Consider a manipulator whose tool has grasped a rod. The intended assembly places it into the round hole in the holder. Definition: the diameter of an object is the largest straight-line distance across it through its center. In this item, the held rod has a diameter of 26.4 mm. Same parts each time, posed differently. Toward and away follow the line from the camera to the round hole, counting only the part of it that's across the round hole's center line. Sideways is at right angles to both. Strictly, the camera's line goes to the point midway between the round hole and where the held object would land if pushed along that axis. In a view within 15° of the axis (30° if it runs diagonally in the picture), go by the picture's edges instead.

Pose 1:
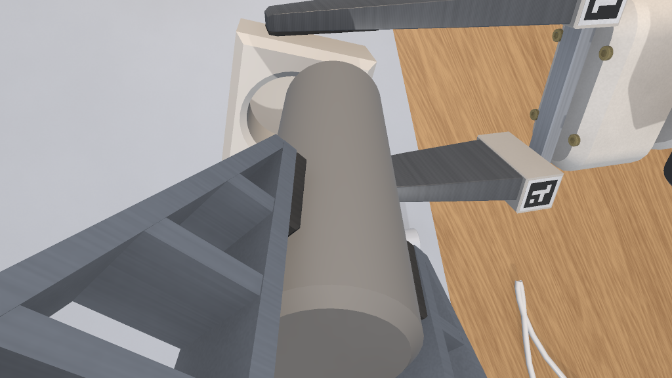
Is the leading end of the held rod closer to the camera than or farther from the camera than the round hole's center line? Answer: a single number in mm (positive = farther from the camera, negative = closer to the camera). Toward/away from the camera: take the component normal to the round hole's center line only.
-8.4
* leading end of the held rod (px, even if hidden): (333, 103)
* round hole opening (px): (291, 122)
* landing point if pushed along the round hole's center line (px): (328, 89)
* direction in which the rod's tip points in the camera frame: [0.00, -0.63, 0.78]
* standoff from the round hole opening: 12.1 mm

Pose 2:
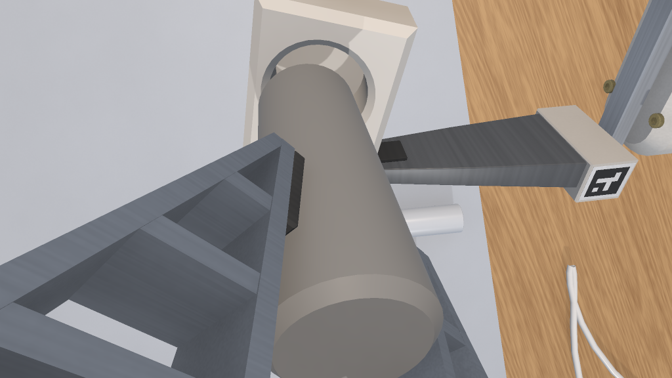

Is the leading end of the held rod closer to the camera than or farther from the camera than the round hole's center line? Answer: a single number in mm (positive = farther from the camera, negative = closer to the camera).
2.3
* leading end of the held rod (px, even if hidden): (306, 107)
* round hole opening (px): (318, 97)
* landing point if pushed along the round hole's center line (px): (306, 103)
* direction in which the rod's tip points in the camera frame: [-0.14, -0.60, 0.79]
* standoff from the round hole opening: 2.5 mm

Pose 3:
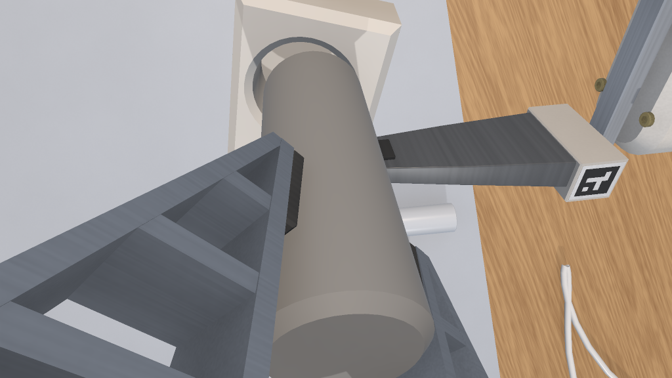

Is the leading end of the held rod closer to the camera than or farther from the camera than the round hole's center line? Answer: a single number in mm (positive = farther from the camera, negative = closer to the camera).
-1.2
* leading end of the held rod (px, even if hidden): (312, 94)
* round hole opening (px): (302, 95)
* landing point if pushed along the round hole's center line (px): (312, 92)
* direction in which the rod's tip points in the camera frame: [-0.10, -0.66, 0.74]
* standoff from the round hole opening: 1.4 mm

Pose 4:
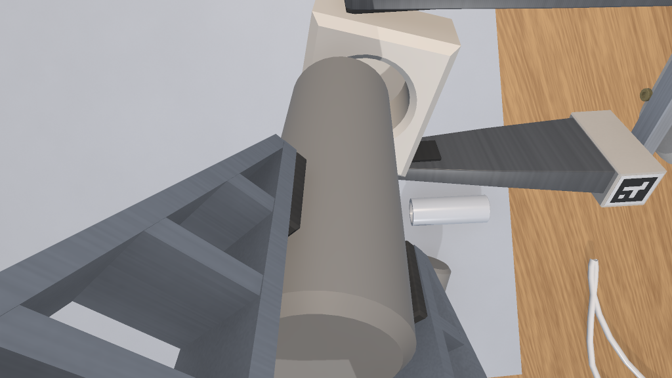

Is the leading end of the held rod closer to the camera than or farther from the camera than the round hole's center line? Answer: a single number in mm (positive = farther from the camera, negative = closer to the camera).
-6.8
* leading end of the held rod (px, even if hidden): (340, 99)
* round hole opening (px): (363, 104)
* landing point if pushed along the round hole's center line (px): (342, 82)
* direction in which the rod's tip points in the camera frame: [0.04, -0.65, 0.76]
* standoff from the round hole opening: 9.6 mm

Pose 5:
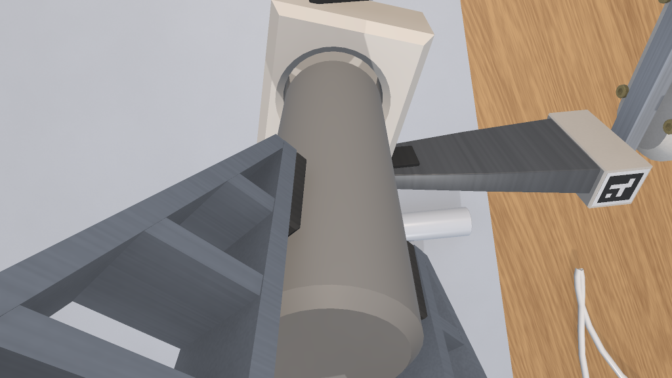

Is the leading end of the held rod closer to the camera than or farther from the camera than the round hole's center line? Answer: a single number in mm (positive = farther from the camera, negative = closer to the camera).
0.0
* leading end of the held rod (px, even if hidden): (333, 103)
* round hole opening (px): (333, 103)
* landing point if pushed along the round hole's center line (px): (333, 103)
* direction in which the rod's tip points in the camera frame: [0.00, -0.63, 0.78]
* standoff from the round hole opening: 0.2 mm

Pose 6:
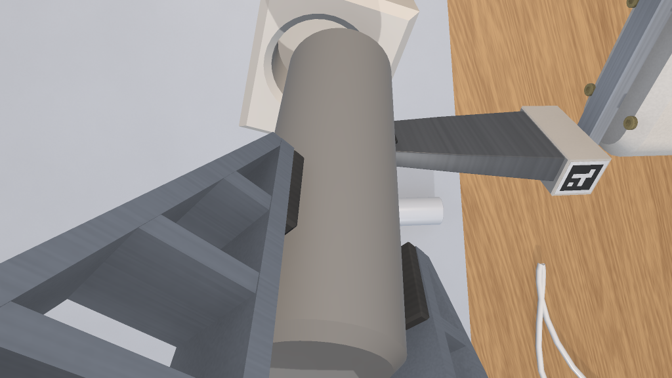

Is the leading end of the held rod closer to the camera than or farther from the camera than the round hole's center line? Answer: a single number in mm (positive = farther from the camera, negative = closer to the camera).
-4.9
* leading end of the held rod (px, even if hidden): (340, 71)
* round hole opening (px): (319, 71)
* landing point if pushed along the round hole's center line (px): (339, 55)
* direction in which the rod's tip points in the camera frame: [0.05, -0.77, 0.64]
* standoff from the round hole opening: 11.1 mm

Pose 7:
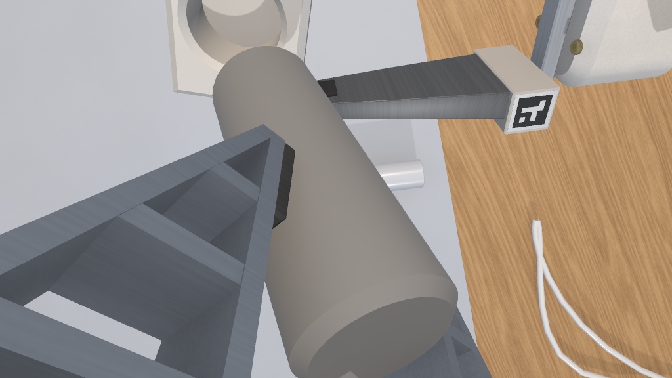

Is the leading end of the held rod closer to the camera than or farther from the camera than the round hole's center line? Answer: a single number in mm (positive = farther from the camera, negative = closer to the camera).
2.5
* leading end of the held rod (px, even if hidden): (263, 91)
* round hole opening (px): (232, 24)
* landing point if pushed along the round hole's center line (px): (274, 55)
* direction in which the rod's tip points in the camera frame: [-0.35, -0.64, 0.68]
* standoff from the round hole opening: 24.3 mm

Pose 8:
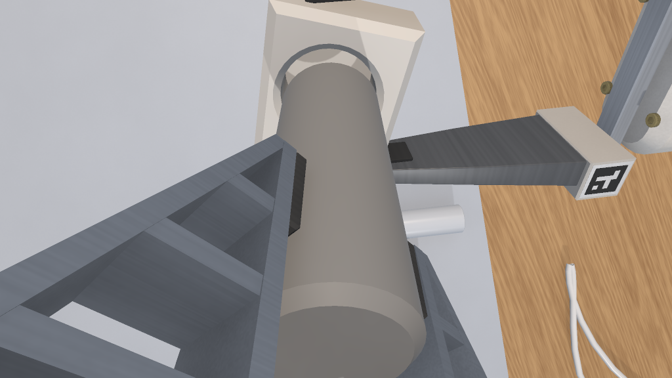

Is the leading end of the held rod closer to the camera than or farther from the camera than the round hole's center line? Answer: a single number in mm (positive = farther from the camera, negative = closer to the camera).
-0.3
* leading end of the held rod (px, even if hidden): (330, 105)
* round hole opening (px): (328, 99)
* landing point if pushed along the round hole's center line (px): (330, 98)
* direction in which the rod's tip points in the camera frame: [-0.02, -0.62, 0.79]
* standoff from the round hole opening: 4.8 mm
